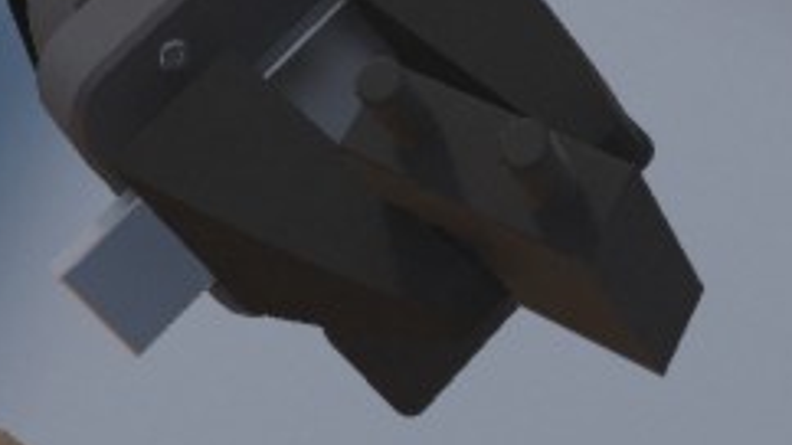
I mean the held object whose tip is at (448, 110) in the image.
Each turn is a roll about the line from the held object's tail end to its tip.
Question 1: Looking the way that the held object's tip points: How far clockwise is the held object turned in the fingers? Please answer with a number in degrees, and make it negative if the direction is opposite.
+16
